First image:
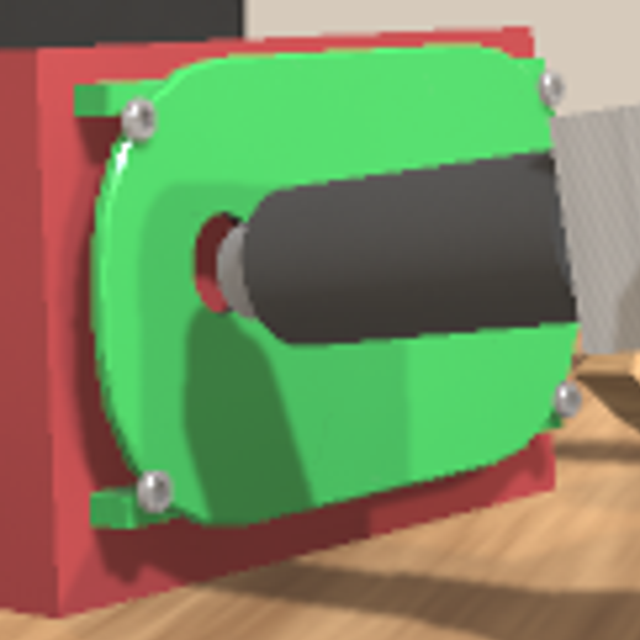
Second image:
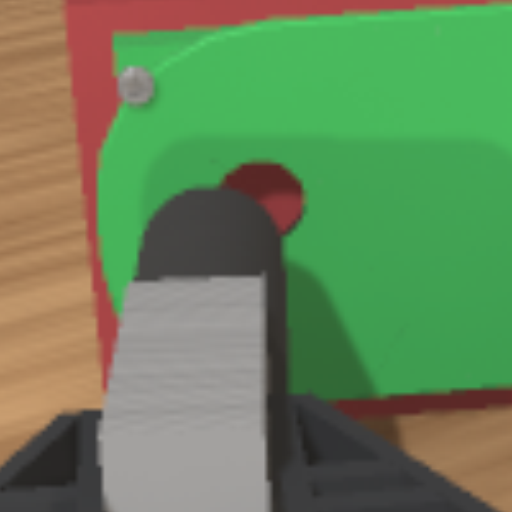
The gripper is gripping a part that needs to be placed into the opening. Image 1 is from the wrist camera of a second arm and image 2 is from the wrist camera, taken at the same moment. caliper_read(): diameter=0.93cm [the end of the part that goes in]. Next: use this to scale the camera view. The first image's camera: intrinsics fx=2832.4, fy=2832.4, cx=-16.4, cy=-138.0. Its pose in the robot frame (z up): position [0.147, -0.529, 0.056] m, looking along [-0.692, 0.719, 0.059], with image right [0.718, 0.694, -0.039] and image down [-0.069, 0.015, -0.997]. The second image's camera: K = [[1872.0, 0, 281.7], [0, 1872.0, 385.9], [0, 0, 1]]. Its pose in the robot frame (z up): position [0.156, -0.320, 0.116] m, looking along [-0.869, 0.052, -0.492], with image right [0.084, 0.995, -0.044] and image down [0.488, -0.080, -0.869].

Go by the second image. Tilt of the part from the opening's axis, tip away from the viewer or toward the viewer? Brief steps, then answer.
Tip at (213,237)
50 mm back along its center line: (200,426)
If it were straight, that would be at (244,489)
The difference has a component of 65.4 px toward the viewer
At about 10.34 px/mm, that's 65.4 / 10.34 = 6.3 mm
Its rear end leans asin(6.3 / 50) = 7° that way, so its tip points away from the viewer
=> away

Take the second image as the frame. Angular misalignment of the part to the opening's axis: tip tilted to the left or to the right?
right

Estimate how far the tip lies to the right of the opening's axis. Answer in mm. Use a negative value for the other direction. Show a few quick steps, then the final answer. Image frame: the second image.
Tip at (213,237), opening at (260,203)
Gap along the axis ≈ 7.5 mm
Pushed straight in, it lands at (209,208)
Its miss has a component of 50.4 px to the left
Scale that way ≈ 9.1 px/mm
Offset = 50.4 / 9.1 = 5.5 mm
=> -5.5

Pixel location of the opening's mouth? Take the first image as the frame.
(224,263)

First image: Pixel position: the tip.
(248,272)

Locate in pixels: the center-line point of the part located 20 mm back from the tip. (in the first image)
(409,253)

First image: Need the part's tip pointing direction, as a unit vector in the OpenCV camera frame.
[-0.66, 0.19, 0.73]

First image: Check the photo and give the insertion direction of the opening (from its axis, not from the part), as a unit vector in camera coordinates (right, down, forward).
[-0.72, 0.07, 0.69]

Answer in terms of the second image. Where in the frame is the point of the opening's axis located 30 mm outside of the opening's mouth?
(283,329)

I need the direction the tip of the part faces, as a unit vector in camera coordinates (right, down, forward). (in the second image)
[-0.01, -0.38, 0.92]

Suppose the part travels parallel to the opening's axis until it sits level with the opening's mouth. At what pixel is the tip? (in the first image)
(188,270)

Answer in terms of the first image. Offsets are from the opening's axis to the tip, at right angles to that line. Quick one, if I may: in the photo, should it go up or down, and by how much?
Up, 0.8 mm
